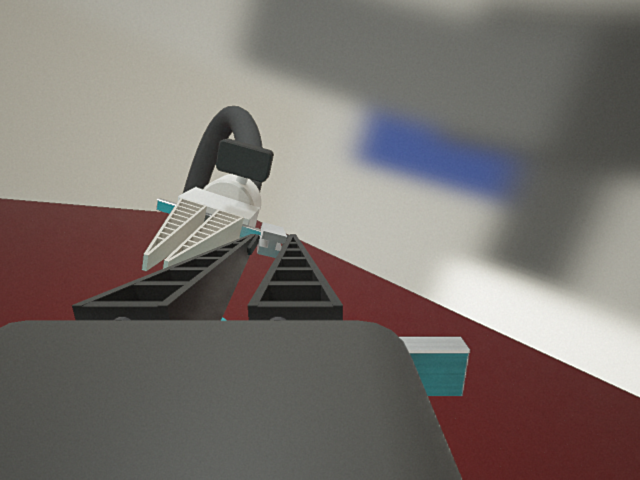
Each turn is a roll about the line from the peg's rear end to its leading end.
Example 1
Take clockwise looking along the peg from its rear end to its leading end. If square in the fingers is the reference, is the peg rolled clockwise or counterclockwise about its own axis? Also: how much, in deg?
16° clockwise
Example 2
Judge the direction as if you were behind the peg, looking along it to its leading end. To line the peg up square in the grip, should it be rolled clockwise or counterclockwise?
Counterclockwise
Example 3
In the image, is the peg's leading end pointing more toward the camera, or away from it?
Away
